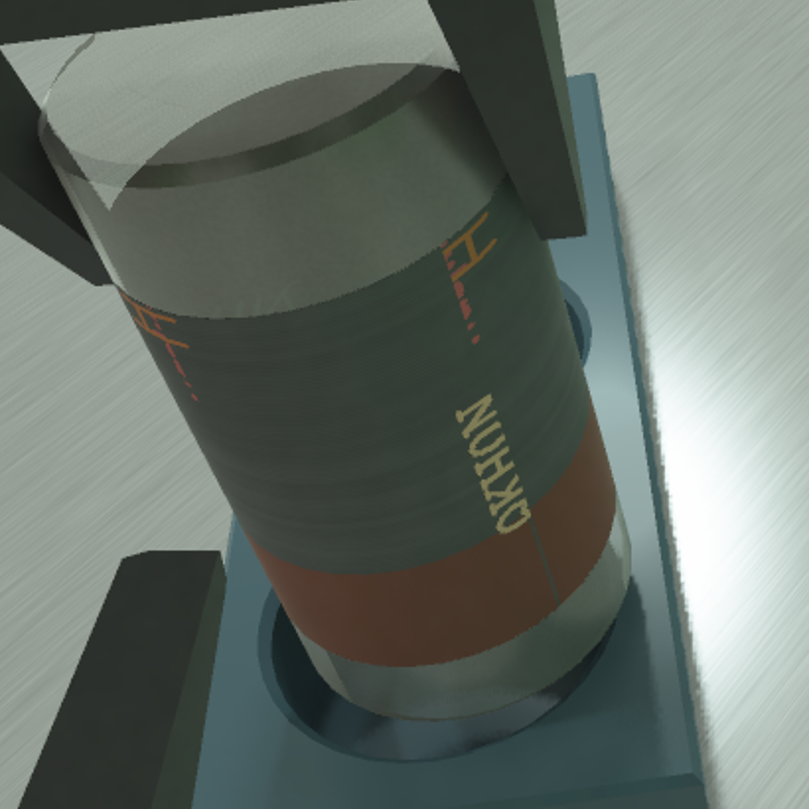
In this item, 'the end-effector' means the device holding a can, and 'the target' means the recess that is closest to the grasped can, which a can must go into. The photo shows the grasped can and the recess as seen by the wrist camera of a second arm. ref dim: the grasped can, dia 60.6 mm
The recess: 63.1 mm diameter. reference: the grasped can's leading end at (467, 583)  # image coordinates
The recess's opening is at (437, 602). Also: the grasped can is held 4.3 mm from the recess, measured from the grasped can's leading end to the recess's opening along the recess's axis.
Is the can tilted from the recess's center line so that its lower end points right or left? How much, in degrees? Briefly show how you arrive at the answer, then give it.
Lower end at (467, 583)
50 mm back along its center line: (387, 380)
If it were straight, that would be at (404, 377)
The difference has a component of 16.7 px left
At about 6.38 px/mm, that's 16.7 / 6.38 = 2.6 mm
Its top leans asin(2.6 / 50) = 3° that way, so its lower end points right
Answer: Right, 3°

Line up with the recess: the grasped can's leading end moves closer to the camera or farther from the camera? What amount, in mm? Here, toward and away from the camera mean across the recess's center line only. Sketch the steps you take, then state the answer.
Lower end at (467, 583), recess at (437, 602)
Gap along the axis ≈ 4.3 mm
Pushed straight in, it lands at (472, 599)
Its miss has a component of 8.2 px closer to the camera
Scale that way ≈ 4.16 px/mm
Offset = 8.2 / 4.16 = 2.0 mm
Answer: Farther, 2.0 mm
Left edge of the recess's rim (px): (269, 659)
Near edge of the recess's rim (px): (479, 739)
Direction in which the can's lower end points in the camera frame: [0.22, 0.75, 0.63]
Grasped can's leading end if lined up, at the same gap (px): (432, 587)
